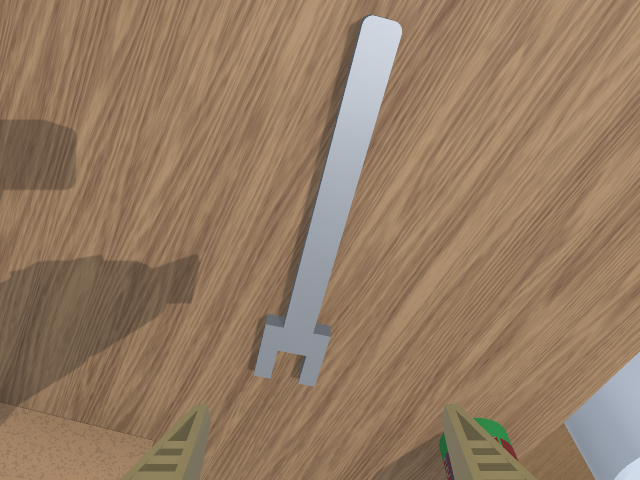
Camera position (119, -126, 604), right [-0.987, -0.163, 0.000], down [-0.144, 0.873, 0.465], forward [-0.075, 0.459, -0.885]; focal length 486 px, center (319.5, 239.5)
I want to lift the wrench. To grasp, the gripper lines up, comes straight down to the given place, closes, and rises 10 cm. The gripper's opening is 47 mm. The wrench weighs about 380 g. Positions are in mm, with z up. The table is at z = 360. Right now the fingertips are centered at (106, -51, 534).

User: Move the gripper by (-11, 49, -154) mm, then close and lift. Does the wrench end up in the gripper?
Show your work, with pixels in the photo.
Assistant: Open fingertips: (284, 254) and (373, 254)
Their height above the table: 19 mm
Way in: clear.
Between the pads: nothing. They close 9 mm short of it.
Answer: No

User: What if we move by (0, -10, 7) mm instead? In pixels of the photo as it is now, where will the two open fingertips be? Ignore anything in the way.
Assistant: (204, 404) and (468, 403)

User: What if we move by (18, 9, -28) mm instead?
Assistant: (159, 345) and (341, 345)

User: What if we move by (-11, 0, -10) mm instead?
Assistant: (266, 385) and (480, 385)
